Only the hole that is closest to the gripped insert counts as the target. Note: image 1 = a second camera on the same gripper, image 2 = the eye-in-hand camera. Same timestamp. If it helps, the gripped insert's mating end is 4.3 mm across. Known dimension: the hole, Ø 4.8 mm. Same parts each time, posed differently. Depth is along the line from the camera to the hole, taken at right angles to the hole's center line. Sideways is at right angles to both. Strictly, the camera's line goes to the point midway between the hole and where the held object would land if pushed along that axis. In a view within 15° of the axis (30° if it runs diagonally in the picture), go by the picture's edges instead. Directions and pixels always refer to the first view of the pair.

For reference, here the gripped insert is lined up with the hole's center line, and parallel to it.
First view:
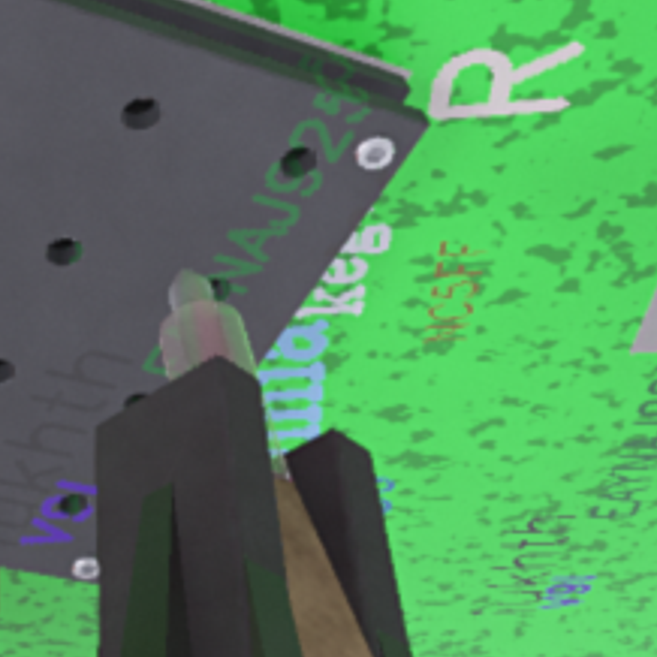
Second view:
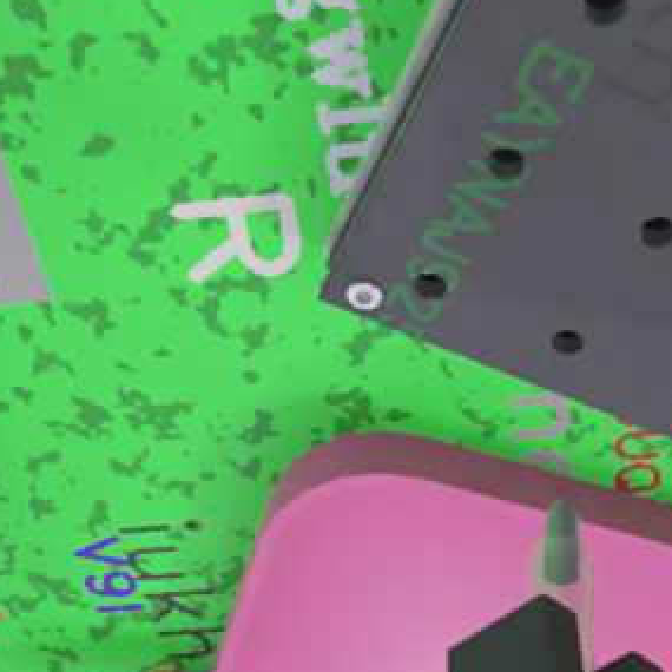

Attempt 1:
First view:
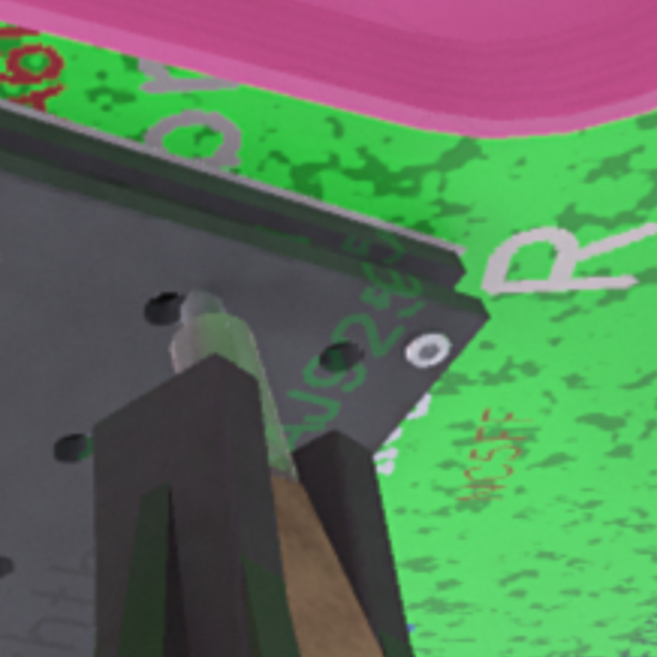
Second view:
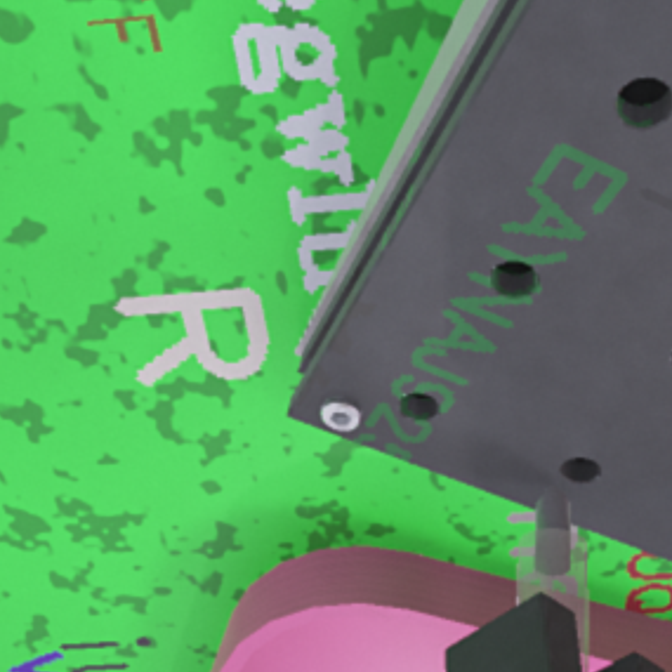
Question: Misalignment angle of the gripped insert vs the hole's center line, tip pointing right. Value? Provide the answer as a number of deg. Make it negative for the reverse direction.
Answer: 0

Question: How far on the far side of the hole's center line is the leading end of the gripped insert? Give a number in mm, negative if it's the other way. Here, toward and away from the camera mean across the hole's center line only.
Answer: -2

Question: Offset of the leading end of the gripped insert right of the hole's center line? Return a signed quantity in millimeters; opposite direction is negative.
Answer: 4

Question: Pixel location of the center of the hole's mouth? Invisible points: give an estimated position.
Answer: [167, 310]

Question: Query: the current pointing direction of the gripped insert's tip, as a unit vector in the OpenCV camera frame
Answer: [-0.07, -0.52, 0.85]

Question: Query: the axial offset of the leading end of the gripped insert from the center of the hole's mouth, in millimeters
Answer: 1 mm

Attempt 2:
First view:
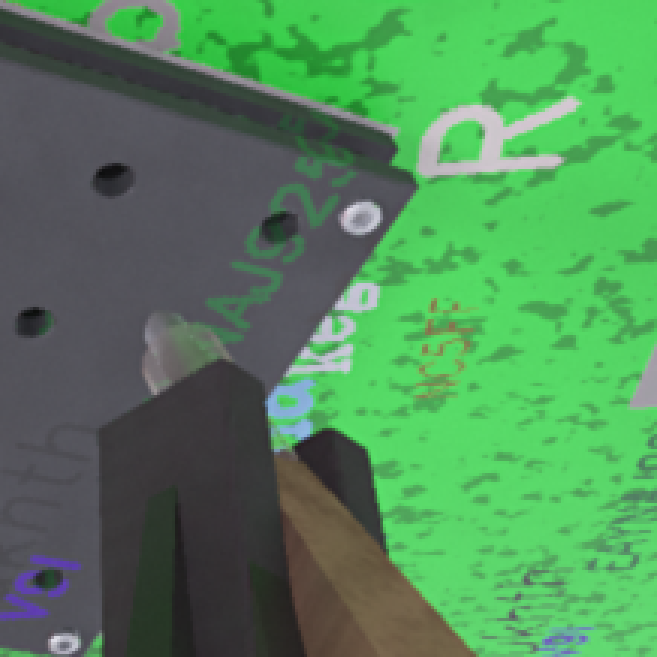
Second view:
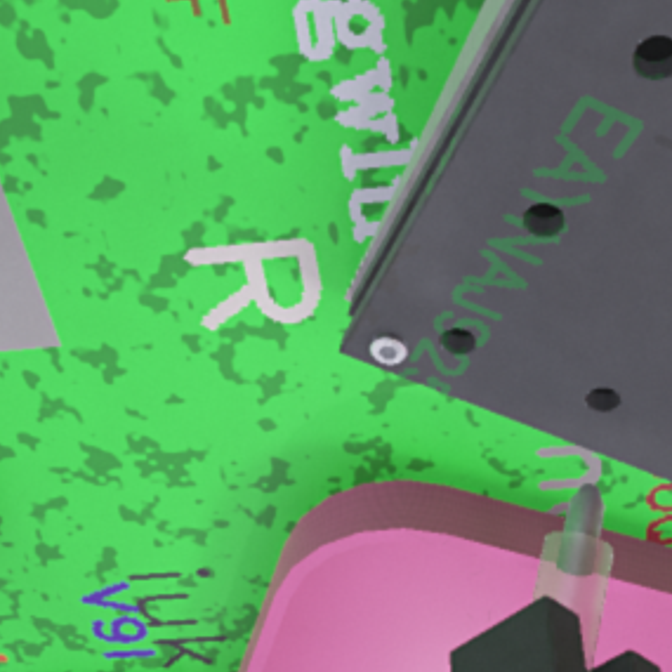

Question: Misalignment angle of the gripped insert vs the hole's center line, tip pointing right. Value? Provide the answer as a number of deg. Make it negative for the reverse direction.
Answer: -10

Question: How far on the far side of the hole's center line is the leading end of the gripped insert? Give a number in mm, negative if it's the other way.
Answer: 5

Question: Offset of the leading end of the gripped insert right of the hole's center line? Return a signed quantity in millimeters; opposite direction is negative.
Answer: 1

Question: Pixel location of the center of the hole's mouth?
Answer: [113, 181]

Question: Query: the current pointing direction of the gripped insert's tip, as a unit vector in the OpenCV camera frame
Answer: [-0.23, -0.38, 0.89]

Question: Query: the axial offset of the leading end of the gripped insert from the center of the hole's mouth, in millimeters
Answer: 18 mm

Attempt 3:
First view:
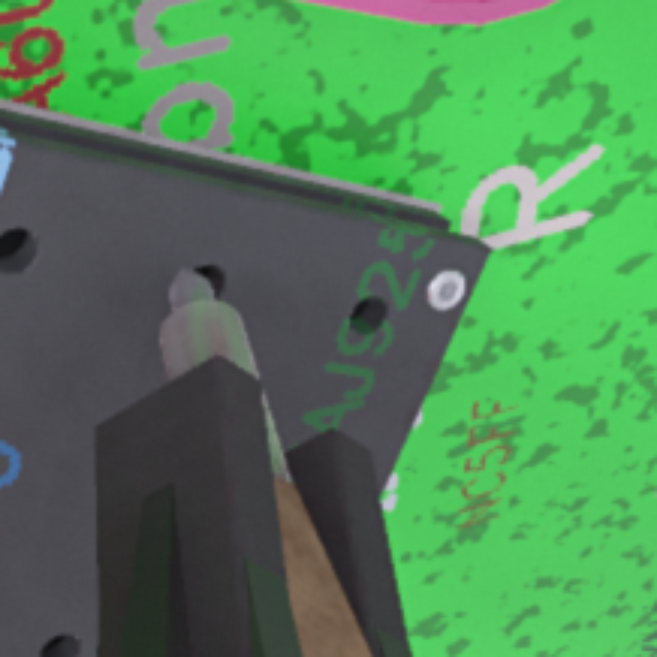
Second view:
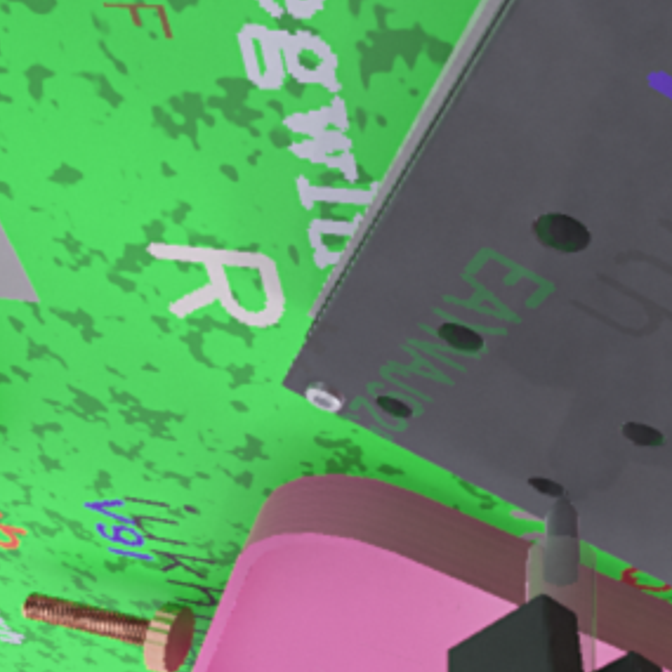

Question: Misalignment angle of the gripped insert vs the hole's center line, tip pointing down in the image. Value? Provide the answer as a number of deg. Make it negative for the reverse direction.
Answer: -20

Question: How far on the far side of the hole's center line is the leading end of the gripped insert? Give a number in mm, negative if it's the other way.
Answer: -3

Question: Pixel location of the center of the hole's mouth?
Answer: [204, 286]

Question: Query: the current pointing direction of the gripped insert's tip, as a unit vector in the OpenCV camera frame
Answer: [-0.10, -0.59, 0.80]

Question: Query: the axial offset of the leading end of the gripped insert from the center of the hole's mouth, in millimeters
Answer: 1 mm

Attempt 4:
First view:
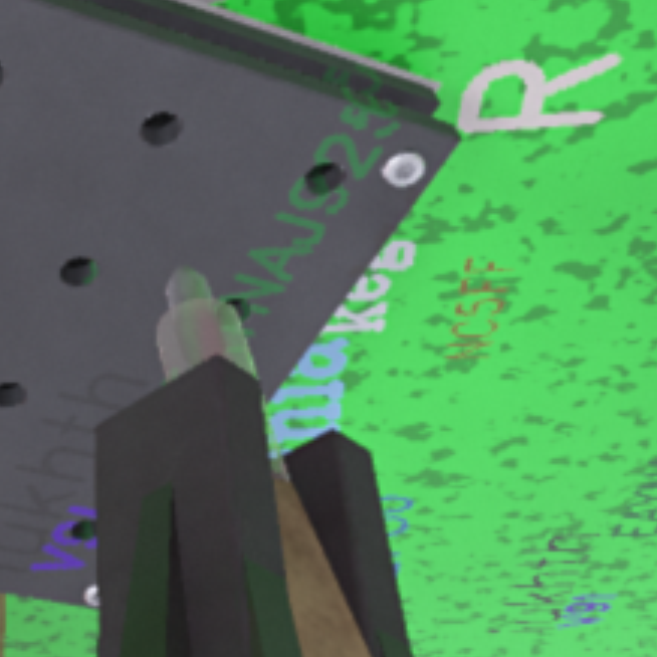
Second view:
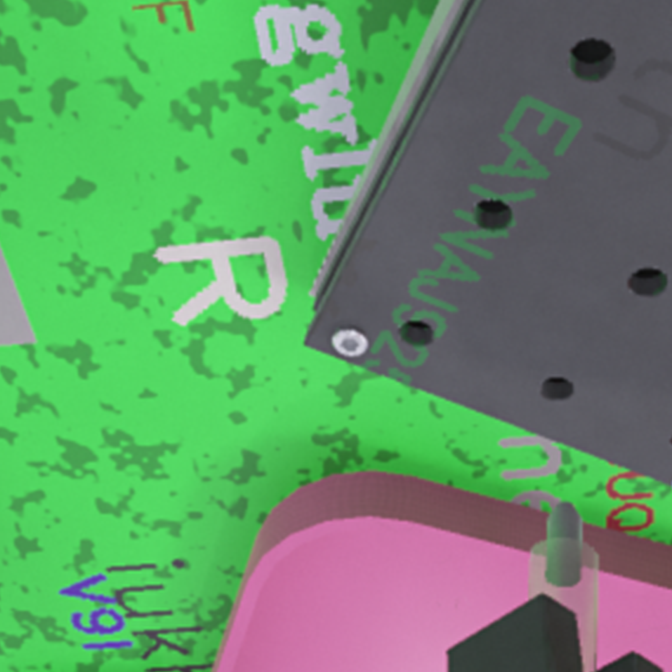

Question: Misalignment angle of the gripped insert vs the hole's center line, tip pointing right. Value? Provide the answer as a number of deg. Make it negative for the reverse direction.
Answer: 0

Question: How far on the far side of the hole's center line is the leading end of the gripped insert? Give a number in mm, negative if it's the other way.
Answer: 2

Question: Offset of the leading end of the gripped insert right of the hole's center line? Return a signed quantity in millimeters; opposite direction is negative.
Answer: -2

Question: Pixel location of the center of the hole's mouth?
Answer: [161, 129]

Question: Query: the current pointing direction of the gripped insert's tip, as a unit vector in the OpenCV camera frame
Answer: [-0.11, -0.60, 0.79]

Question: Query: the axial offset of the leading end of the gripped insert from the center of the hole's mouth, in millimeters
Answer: 22 mm

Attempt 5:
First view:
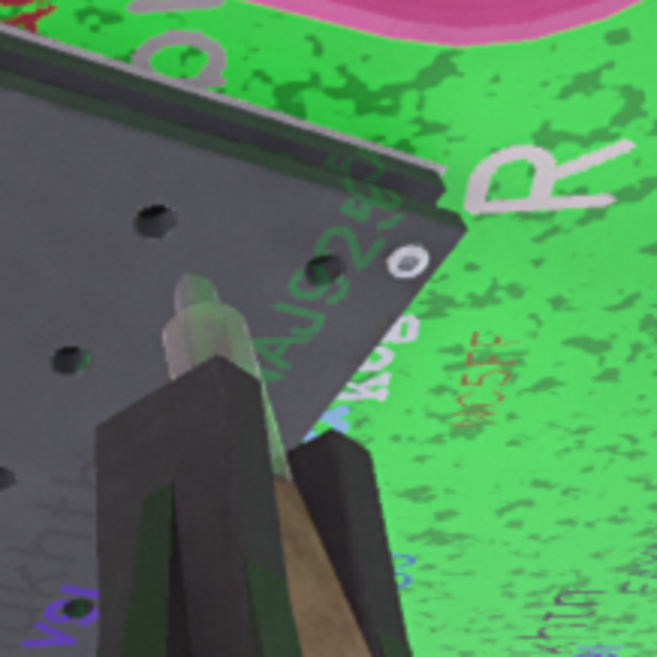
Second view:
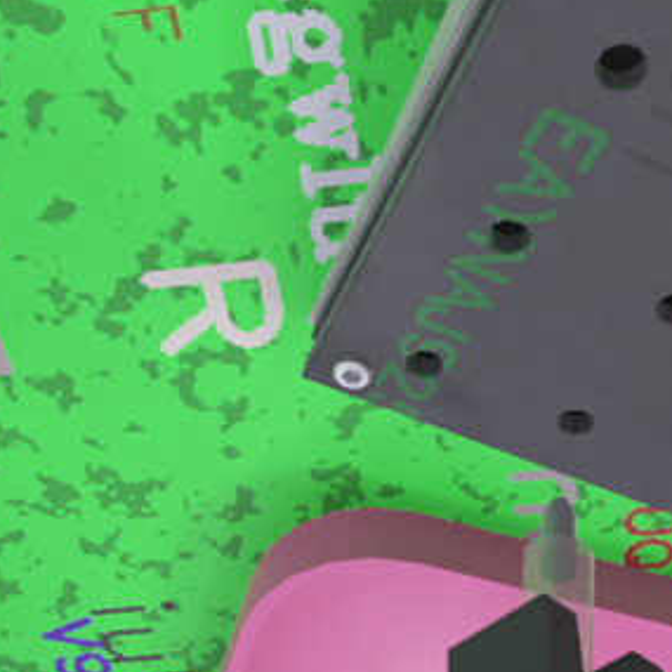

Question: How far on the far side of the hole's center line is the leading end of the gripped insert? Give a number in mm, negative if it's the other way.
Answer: -2

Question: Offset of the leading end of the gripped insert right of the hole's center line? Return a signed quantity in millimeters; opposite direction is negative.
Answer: 2

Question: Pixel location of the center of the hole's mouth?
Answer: [155, 222]

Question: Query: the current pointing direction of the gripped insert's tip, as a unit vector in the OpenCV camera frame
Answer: [-0.09, -0.58, 0.81]

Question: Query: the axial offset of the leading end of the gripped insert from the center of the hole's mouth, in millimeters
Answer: 12 mm
